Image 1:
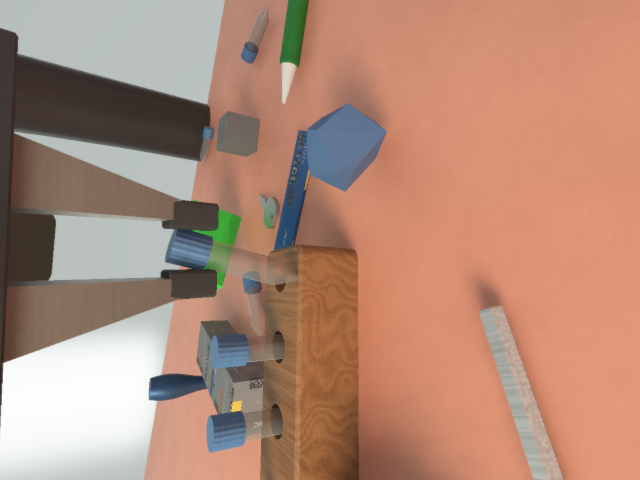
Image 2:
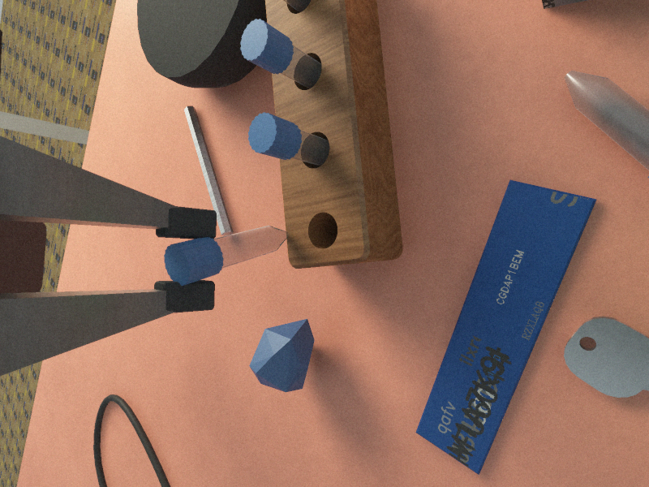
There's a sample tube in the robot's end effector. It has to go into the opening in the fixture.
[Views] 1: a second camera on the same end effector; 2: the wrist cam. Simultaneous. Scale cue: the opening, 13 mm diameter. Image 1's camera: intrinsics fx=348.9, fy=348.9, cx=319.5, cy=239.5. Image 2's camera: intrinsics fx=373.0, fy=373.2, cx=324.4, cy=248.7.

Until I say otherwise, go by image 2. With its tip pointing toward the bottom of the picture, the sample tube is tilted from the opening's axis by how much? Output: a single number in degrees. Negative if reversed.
-12
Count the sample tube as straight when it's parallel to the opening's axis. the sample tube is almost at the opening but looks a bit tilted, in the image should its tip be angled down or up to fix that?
its tip should be angled down.
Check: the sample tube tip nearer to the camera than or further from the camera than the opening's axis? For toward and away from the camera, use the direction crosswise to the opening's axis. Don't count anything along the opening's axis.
Further
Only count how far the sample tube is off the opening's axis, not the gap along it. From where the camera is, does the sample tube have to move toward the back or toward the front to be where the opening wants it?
front
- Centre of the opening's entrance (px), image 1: (280, 276)
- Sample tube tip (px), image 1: (296, 277)
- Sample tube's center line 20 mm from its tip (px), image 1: (248, 264)
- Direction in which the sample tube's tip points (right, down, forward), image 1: [0.83, 0.28, 0.48]
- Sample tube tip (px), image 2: (286, 234)
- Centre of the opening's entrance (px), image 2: (322, 230)
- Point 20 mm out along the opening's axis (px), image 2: (284, 228)
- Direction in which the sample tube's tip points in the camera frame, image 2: [0.58, -0.22, 0.79]
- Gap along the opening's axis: 0 mm
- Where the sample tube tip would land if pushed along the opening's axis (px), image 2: (286, 234)
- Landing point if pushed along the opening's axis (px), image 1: (297, 277)
